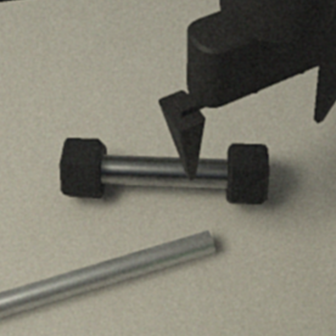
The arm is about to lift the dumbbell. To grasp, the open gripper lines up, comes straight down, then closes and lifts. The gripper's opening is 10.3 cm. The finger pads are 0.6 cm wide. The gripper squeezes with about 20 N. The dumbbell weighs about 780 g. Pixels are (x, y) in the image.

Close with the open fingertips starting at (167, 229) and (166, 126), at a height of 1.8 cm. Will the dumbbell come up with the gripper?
Yes.
